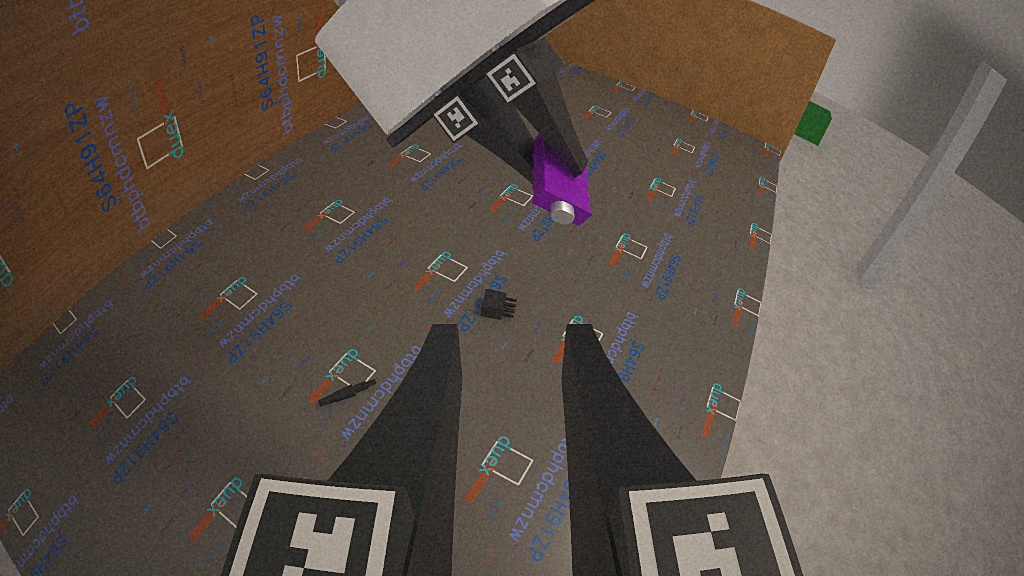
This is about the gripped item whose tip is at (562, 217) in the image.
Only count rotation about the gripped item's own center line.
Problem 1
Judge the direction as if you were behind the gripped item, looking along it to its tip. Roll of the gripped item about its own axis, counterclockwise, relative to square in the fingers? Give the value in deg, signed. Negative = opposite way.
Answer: -17
